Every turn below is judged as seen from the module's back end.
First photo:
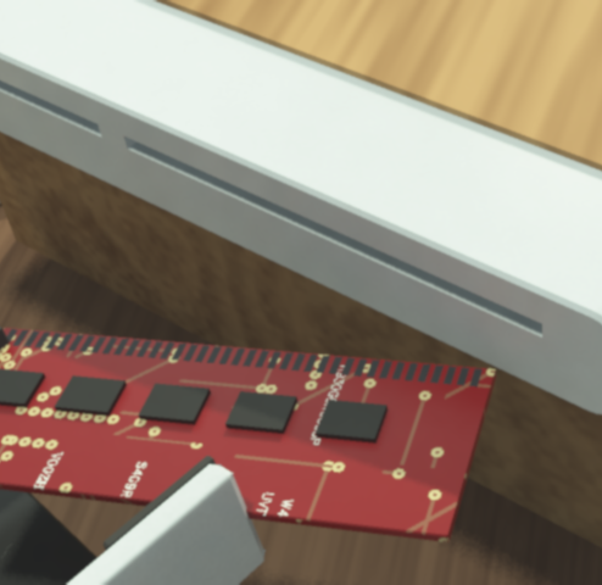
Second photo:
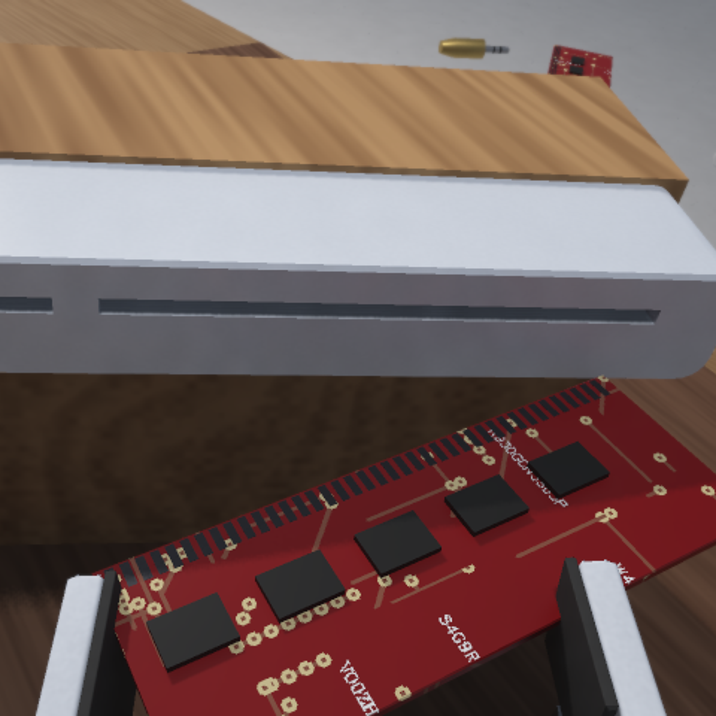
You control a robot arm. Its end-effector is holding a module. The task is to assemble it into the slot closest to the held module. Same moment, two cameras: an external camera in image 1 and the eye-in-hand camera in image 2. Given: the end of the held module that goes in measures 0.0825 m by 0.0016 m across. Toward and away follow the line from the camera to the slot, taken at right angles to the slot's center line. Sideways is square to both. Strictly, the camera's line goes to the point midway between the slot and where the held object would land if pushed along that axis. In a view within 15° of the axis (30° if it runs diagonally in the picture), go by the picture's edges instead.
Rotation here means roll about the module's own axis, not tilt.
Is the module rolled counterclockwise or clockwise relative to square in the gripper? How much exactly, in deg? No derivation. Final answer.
clockwise, 5°

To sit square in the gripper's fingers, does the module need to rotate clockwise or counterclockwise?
counterclockwise
